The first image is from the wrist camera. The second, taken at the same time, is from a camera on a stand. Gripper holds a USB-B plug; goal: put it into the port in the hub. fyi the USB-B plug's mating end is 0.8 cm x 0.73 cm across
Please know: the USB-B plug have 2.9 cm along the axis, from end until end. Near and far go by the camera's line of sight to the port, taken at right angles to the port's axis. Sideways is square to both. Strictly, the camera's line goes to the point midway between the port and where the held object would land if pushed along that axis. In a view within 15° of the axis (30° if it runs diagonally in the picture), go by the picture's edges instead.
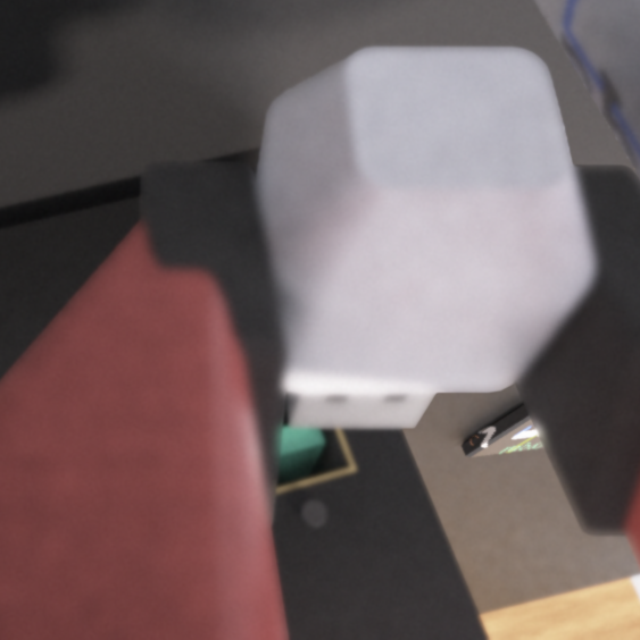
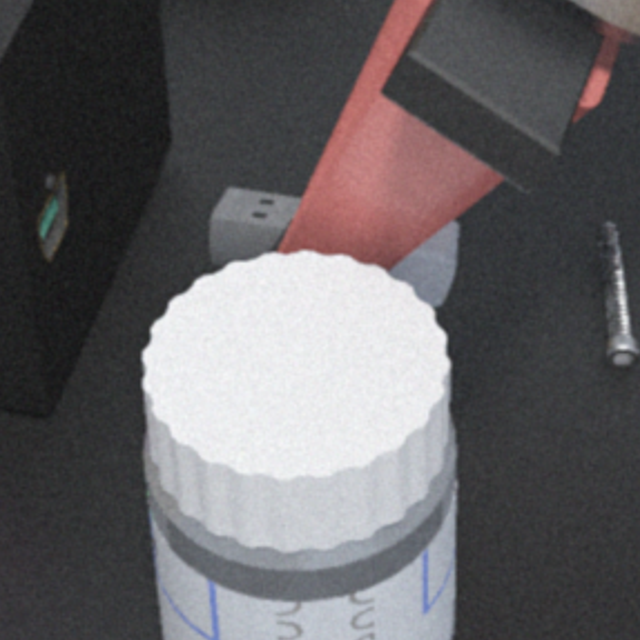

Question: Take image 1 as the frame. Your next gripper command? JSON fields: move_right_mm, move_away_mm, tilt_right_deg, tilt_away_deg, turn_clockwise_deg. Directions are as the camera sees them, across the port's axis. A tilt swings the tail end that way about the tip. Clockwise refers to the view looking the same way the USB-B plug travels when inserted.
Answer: {"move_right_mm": -2.3, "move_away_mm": 2.8, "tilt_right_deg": 1, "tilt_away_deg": 0, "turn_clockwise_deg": -16}
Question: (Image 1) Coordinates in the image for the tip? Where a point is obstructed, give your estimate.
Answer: (346, 376)
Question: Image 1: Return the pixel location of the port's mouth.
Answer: (286, 437)
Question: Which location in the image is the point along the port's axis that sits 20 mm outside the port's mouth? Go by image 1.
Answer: (323, 338)
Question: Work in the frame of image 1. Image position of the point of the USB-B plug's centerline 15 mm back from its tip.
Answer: (390, 269)
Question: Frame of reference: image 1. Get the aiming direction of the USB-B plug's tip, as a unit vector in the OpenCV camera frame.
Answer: [-0.01, 0.49, 0.87]
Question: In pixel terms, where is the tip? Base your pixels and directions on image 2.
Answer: (217, 227)
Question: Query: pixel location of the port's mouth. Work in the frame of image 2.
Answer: (54, 220)
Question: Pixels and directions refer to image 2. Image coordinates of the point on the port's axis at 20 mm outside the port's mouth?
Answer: (206, 246)
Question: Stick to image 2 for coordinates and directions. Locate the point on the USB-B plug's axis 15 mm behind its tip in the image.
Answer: (335, 246)
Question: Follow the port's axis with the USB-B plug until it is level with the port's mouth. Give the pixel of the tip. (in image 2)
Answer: (51, 200)
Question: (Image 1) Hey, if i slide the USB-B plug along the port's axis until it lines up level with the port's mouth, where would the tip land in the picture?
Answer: (300, 477)
